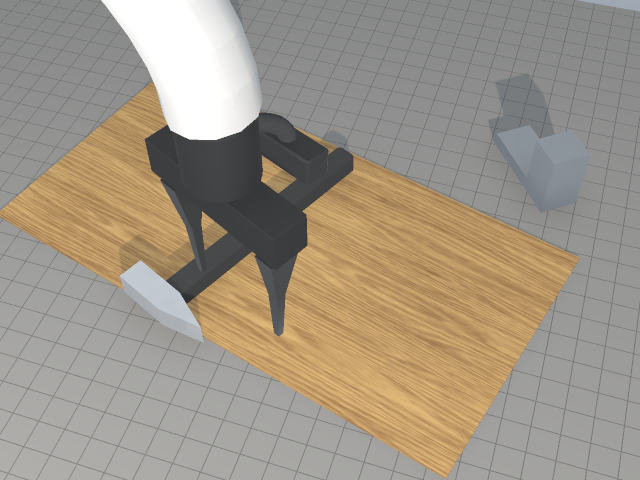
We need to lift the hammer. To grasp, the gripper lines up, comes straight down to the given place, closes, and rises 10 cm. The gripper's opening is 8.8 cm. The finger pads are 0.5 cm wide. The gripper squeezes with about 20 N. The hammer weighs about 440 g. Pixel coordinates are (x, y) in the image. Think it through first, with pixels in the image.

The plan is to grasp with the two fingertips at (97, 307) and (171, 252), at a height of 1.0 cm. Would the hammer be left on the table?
Way in: clear.
The fingers overlap it by 1.5 cm from their tips.
Width at the pads: 2.4 cm
Once gripped, the pads press on it head-on.
Weight: about 440 g
Center of mass: (175, 287), 4.0 cm horizontally from the middle of where it's gripped
The pads can hold that.
Answer: No
